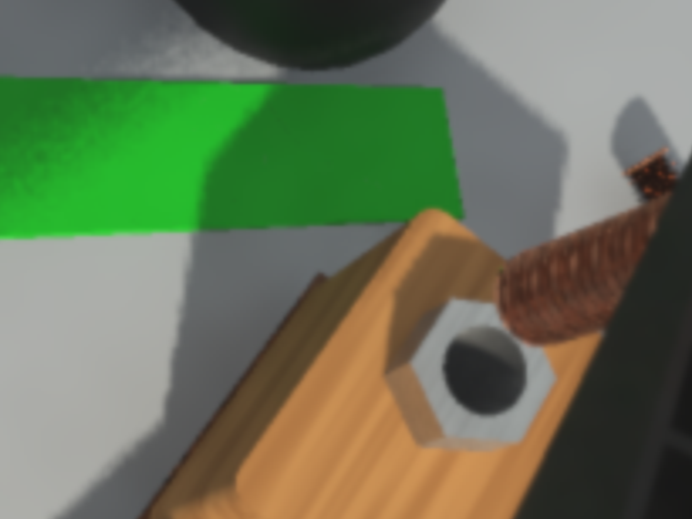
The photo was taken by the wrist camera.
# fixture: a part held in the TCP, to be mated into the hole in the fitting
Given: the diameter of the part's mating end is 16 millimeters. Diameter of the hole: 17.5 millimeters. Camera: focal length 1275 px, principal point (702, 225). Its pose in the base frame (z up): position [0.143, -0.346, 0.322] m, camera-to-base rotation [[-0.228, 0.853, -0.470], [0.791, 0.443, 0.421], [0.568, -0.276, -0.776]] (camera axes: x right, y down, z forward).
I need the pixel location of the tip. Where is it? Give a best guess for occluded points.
(534, 299)
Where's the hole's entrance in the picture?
(485, 370)
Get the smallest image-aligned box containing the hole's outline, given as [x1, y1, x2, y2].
[443, 325, 527, 416]
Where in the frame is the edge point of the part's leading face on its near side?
(499, 315)
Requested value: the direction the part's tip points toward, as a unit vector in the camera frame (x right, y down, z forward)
[-0.65, 0.23, 0.72]
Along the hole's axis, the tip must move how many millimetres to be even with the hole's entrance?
43.0 mm
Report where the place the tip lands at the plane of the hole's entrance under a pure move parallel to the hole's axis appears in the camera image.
(426, 353)
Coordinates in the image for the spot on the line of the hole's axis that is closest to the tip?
(600, 320)
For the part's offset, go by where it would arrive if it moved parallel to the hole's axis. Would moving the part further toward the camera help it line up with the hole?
No
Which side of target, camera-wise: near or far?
Near.
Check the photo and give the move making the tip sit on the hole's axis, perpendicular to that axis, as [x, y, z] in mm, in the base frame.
[-1.9, 12.1, 0.0]
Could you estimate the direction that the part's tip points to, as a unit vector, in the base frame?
[0.01, -0.11, -0.99]
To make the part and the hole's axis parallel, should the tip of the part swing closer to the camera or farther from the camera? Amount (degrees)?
farther, 4°
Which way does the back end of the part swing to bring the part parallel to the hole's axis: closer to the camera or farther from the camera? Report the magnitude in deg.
closer, 4°
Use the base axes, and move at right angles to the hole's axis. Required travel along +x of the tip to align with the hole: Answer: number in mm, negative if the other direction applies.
-1.9
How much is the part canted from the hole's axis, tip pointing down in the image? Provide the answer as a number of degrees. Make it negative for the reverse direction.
-4
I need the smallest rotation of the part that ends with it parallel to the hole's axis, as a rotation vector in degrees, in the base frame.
[6, 0, 0]
